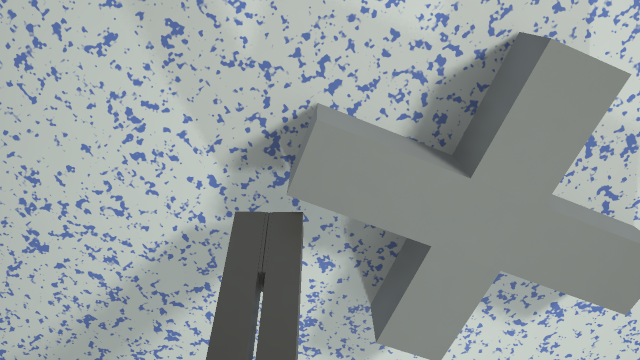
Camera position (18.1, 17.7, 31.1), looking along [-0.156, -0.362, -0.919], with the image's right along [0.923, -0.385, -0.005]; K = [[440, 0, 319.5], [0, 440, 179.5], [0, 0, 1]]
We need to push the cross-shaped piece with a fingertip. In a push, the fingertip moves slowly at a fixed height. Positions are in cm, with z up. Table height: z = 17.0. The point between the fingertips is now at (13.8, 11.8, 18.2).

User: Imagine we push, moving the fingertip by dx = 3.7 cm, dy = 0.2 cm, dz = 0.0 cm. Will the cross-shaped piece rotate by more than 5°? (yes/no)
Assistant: yes

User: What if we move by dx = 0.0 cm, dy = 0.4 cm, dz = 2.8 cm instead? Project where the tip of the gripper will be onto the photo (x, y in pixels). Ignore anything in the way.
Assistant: (252, 259)

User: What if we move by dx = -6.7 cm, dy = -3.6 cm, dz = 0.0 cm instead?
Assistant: (152, 358)
